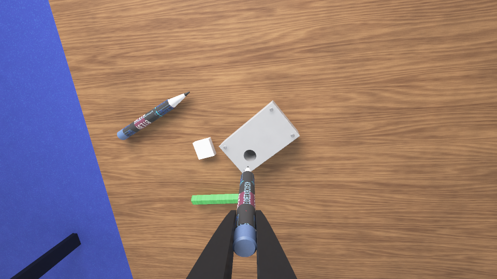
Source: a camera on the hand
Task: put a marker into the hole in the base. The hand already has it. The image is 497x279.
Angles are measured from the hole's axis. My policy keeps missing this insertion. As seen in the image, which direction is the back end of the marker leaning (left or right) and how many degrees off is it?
Right, 6 degrees

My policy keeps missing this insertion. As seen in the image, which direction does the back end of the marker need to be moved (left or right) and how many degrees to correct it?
Left, 6 degrees

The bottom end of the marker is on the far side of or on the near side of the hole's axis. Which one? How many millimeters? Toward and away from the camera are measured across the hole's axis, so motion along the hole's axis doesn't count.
8.6 mm to the far side

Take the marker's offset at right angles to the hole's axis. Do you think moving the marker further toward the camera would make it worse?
No

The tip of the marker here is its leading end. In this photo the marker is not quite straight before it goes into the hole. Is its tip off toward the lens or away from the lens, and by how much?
Away from the lens, 5°

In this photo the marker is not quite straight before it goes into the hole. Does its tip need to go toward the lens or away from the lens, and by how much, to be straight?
Toward the lens, 5°
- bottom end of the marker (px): [247, 166]
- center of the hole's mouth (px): [249, 155]

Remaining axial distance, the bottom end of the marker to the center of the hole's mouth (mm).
Can't tell exactly from this far: about 0 to 19 mm. A closer look would settle it.
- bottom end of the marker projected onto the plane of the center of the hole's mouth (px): [249, 162]
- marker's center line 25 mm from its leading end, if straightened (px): [244, 177]
